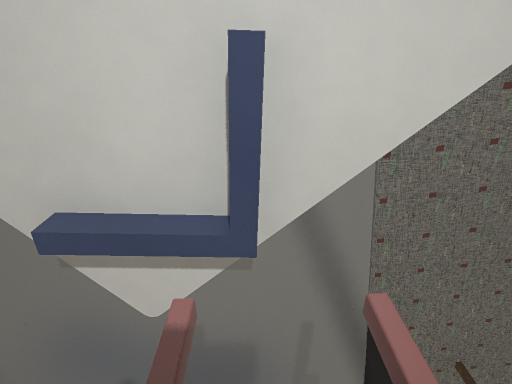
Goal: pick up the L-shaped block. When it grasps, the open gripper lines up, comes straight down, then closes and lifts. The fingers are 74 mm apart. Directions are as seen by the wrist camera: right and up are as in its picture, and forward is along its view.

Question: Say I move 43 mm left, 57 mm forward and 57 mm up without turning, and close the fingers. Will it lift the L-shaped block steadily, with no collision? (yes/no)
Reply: yes

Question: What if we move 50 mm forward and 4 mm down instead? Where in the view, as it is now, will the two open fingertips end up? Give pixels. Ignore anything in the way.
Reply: (213, 282) and (333, 279)
